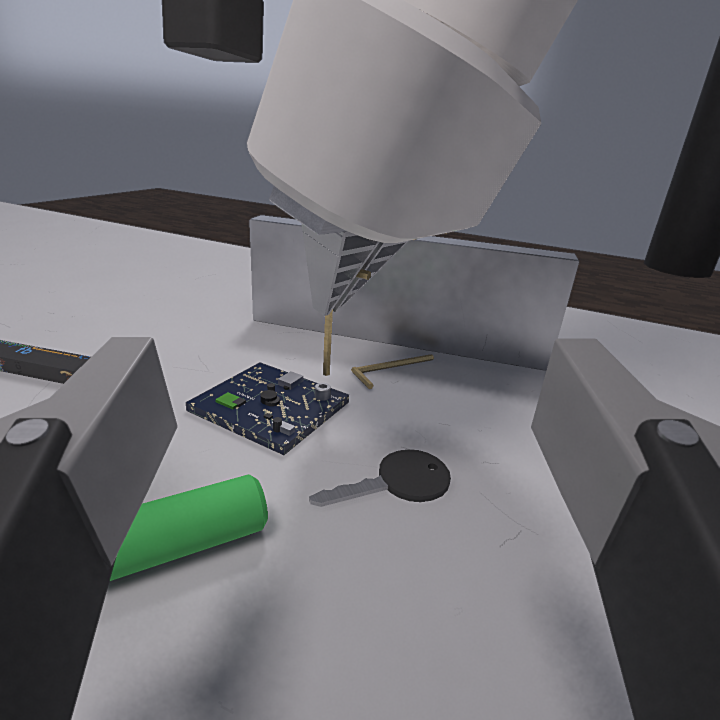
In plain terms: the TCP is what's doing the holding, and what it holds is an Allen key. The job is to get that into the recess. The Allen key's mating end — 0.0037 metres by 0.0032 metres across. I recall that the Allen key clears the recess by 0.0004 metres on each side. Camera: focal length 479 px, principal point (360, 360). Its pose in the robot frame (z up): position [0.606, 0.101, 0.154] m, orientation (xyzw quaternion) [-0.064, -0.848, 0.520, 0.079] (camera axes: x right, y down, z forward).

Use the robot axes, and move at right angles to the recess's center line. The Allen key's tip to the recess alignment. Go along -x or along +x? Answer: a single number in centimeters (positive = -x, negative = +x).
-0.11
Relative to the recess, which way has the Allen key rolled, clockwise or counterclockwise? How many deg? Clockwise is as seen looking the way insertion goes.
Unclear from this view: probably between 4° clockwise and 53° counterclockwise. I'd look again from closer, or from another side.
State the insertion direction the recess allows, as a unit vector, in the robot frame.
[0.00, 0.00, -1.00]
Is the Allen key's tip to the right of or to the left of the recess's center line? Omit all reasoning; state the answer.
right
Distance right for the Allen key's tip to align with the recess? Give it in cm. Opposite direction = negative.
-0.13
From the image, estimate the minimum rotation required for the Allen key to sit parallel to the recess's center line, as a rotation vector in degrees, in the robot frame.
[0, 0, 0]
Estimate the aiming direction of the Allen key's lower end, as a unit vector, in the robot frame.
[0.00, -0.01, -1.00]
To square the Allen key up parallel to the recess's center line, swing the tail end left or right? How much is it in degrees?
0°
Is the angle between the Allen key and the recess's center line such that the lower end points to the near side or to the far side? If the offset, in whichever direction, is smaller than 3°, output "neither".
neither
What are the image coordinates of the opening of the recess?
(323, 386)
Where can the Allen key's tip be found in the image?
(326, 374)
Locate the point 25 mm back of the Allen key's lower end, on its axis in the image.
(328, 324)
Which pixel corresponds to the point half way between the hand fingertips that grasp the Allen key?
(326, 309)
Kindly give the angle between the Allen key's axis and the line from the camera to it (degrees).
61°
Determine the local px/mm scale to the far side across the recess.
1.1
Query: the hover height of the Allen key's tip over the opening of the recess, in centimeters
0.73 cm
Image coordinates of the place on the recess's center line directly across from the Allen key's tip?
(323, 372)
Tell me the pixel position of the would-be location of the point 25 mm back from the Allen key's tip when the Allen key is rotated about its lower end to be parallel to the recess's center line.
(328, 324)
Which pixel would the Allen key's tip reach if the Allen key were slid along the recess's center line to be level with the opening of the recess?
(325, 388)
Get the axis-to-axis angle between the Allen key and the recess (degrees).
0°
